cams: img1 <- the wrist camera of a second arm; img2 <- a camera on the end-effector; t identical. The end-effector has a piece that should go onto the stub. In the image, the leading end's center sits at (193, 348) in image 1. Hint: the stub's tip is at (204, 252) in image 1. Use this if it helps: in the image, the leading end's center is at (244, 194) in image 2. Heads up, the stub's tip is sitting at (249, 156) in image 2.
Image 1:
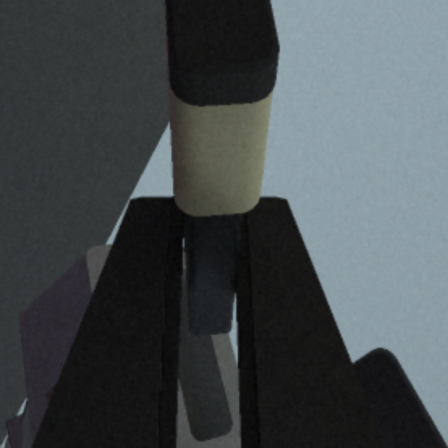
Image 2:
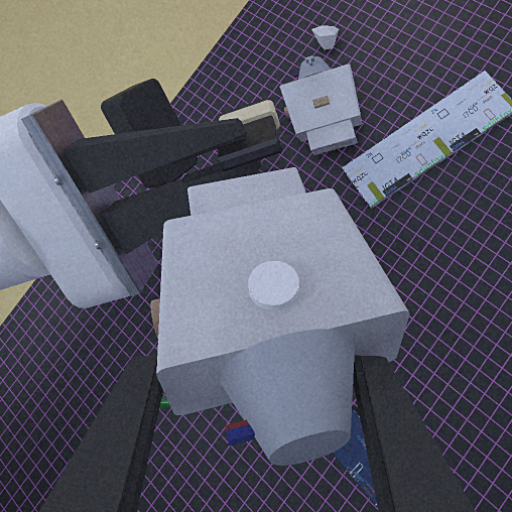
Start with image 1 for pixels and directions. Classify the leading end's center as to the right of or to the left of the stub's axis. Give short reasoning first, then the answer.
Leading end at (193, 348), stub at (204, 252)
Gap along the axis ≈ 29.8 mm
Pushed straight on, it lands at (194, 272)
Its miss has a component of 8.8 px to the left
Scale that way ≈ 6.26 px/mm
Offset = 8.8 / 6.26 = 1.4 mm
Answer: Left
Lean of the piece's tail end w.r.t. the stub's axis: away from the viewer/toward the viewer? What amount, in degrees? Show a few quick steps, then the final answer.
Leading end at (193, 348)
10 mm back along its center line: (171, 367)
If it were straight, that would be at (193, 369)
The difference has a component of 0.2 px away from the viewer
At about 6.0 px/mm, that's 0.2 / 6.0 = 0.0 mm
Its tail end leans asin(0.0 / 10) = 0° that way
Answer: 0°
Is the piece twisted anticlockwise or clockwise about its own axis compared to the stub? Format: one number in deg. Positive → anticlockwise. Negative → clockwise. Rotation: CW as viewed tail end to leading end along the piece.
-13
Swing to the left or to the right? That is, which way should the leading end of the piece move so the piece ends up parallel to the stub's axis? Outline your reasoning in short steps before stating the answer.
Leading end at (193, 348)
10 mm back along its center line: (171, 367)
If it were straight, that would be at (193, 369)
The difference has a component of 21.3 px to the left
At about 5.27 px/mm, that's 21.3 / 5.27 = 4.0 mm
Its tail end leans asin(4.0 / 10) = 24° that way, so its leading end points to the right
Answer: Left
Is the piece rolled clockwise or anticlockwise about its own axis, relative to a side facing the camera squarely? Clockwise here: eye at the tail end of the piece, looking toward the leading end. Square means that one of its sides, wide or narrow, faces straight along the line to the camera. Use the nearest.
Anticlockwise
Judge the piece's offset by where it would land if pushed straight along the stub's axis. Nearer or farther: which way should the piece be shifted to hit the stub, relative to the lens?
Farther
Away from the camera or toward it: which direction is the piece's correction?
Away from the camera.
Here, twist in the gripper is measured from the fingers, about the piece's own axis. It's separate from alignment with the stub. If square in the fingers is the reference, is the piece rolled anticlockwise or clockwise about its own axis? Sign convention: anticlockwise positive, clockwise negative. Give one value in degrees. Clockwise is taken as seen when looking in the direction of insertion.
3
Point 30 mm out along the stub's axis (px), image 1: (201, 330)
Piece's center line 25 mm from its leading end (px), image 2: (260, 255)
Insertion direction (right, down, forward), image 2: [-0.06, -0.32, 0.95]
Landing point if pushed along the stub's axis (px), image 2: (244, 162)
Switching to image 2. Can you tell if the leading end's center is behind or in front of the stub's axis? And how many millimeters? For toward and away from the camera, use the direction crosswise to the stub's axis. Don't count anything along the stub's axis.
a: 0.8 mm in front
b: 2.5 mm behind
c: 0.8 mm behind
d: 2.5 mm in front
b
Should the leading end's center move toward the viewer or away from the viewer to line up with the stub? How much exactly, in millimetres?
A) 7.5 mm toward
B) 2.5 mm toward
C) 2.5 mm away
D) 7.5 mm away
B
